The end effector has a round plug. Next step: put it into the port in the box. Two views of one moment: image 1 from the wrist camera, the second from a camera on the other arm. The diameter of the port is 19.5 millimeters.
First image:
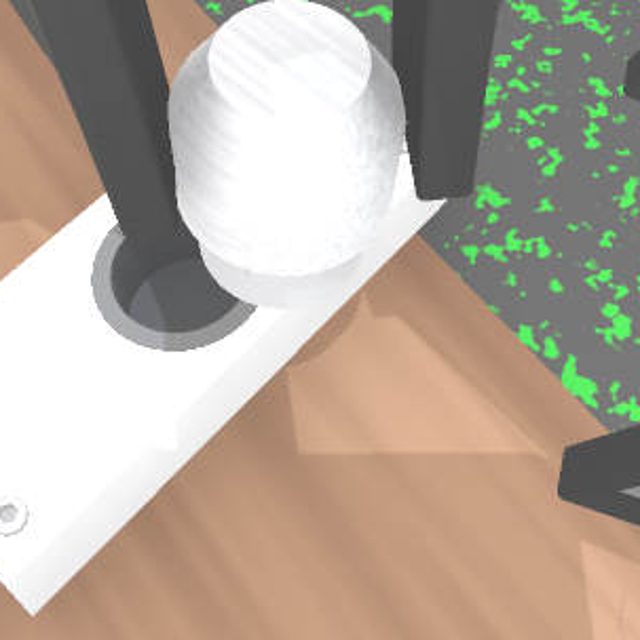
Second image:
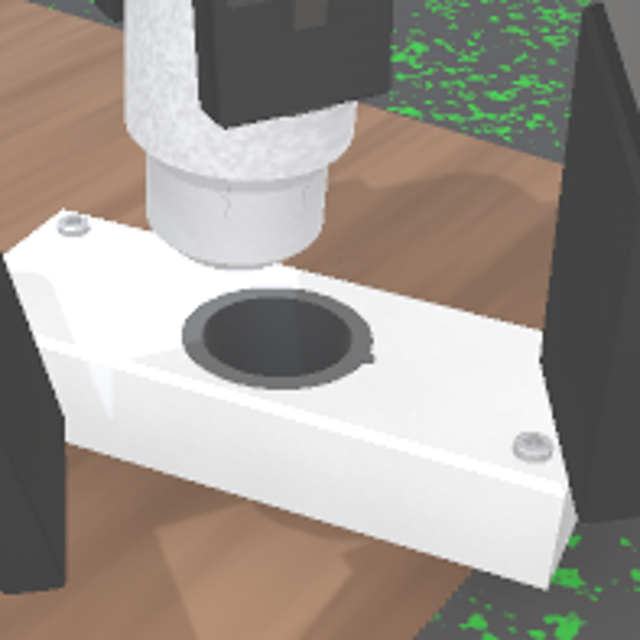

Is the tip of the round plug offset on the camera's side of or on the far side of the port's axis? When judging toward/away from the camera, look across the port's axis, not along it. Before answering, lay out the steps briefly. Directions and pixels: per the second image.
The second image: tip at (233, 237), port at (277, 335)
The first image: tip at (281, 248), port at (180, 269)
Let g be the gap along the axis, d the offset away from the second image's camera, and s the offset to the right in the second image
s ≈ -5.5 mm
In the second image it looks 10.5 mm out along the axis: 0.85 g + 0.53 d + 0.01 s = 10.5
In the first image it looks 11.8 mm across the axis (right is positive): -0.82 d + 0.58 s = 11.8
Solving: g = 23.8 mm, d = -18.3 mm
Answer: camera's side

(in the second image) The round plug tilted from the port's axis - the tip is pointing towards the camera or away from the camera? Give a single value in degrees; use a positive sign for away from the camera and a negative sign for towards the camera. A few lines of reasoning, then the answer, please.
Tip at (233, 237)
10 mm back along its center line: (238, 155)
If it were straight, that would be at (235, 152)
The difference has a component of 3.3 px towards the camera
At about 4.14 px/mm, that's 3.3 / 4.14 = 0.8 mm
Its back end leans asin(0.8 / 10) = 5° that way, so its tip points away from the camera
Answer: 5

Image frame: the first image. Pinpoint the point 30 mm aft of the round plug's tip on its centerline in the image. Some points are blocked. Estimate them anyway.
(288, 86)

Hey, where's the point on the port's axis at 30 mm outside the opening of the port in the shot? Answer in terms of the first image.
(146, 143)

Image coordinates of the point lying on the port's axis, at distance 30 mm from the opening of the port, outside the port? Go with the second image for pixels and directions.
(285, 117)

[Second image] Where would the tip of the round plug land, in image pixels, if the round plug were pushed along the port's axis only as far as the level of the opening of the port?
(230, 416)

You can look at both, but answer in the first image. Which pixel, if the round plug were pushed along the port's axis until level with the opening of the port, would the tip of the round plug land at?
(293, 340)

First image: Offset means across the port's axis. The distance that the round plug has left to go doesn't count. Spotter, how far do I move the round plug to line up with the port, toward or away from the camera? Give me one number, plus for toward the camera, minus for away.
-14.1 mm
